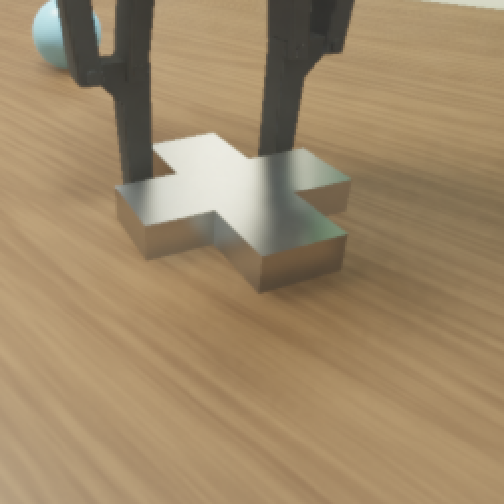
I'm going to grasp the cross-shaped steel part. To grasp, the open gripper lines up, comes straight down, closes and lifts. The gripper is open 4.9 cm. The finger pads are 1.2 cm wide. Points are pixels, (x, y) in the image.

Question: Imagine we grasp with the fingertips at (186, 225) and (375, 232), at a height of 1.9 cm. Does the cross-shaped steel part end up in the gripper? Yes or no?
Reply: No
